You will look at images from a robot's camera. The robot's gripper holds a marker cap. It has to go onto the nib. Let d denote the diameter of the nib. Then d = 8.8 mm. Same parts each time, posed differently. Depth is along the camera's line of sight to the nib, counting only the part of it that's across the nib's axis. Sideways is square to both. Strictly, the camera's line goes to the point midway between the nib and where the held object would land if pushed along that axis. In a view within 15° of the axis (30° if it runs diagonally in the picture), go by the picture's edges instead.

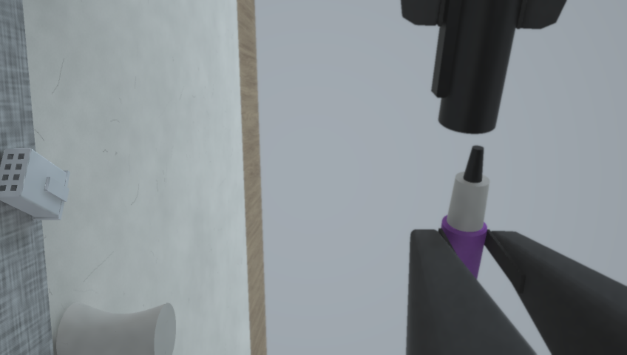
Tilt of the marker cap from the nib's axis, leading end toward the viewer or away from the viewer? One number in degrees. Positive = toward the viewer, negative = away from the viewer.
-1.3
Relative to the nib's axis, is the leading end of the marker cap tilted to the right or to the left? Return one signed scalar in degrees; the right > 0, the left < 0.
-0.5
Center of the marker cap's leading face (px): [466, 123]

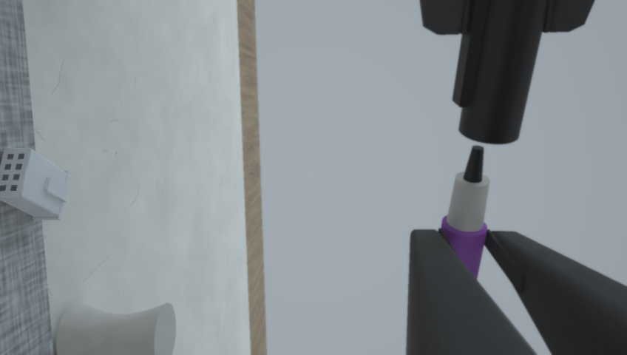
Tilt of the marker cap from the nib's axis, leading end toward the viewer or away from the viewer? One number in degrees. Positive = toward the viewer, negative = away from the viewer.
-0.2
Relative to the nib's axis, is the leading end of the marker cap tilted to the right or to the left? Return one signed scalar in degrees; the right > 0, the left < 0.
-0.2
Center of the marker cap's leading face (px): [488, 133]

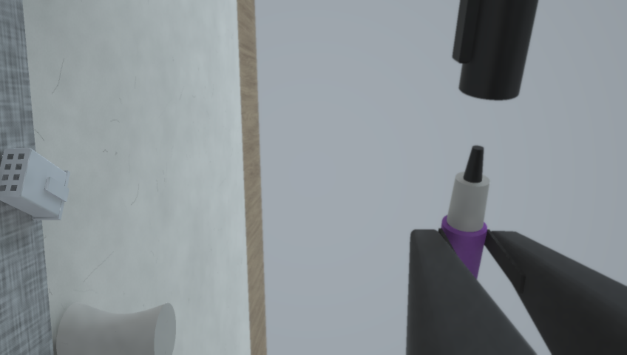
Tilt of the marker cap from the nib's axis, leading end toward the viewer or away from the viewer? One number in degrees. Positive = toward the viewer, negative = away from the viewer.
0.0
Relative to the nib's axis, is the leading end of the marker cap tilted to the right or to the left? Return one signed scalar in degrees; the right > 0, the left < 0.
0.0
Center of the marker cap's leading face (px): [488, 91]

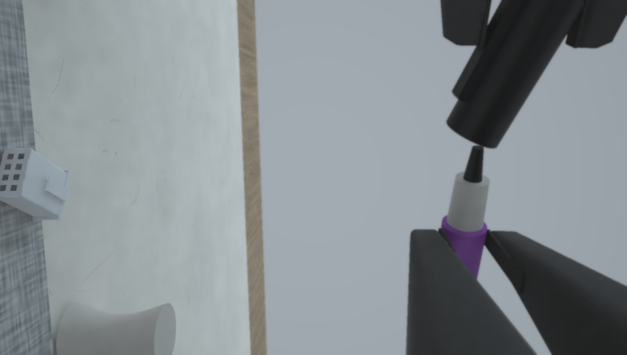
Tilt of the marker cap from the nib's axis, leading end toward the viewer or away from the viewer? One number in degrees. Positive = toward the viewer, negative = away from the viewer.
7.8
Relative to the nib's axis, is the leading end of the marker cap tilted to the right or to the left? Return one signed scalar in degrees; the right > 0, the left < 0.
-19.8
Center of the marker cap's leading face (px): [470, 134]
